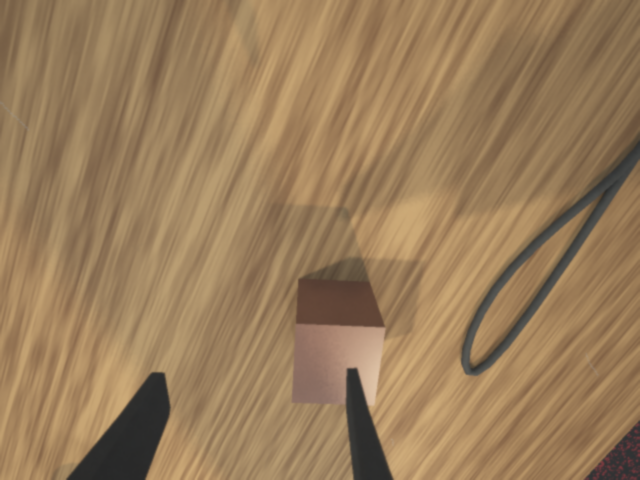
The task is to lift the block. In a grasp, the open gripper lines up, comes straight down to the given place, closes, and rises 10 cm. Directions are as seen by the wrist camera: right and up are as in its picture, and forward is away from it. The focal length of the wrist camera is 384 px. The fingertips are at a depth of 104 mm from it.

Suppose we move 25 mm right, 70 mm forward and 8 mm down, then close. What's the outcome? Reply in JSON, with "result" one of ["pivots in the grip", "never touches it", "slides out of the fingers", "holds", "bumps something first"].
{"result": "holds"}
